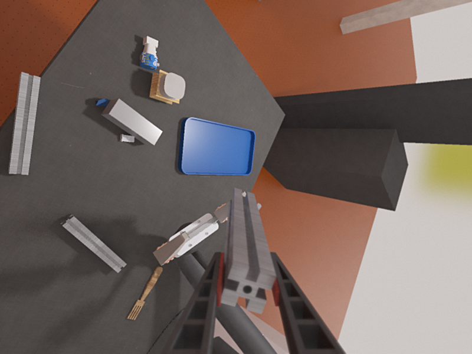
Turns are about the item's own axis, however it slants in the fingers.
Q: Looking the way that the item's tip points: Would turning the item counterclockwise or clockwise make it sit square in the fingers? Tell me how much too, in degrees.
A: Counterclockwise, 18 degrees

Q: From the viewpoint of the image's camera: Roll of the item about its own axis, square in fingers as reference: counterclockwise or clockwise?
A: Clockwise

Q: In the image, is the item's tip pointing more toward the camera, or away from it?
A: Away

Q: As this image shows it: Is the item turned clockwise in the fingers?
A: Yes

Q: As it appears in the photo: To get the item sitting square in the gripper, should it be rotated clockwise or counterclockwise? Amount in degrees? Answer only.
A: Counterclockwise, 18 degrees
